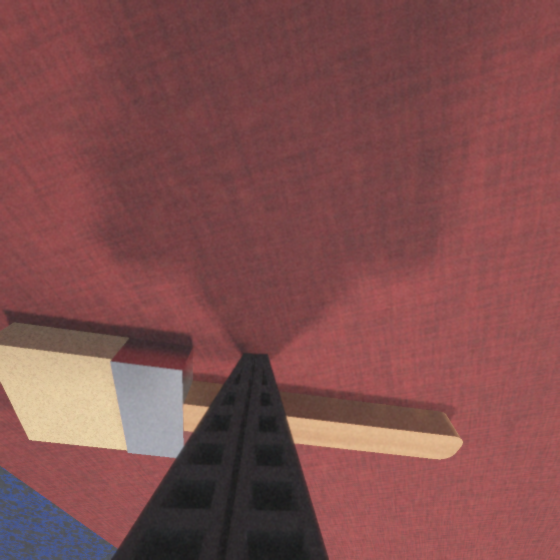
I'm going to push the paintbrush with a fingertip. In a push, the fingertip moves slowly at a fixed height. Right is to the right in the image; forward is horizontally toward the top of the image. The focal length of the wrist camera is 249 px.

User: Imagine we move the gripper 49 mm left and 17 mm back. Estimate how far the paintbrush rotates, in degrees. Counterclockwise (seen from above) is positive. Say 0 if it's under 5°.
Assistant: 10
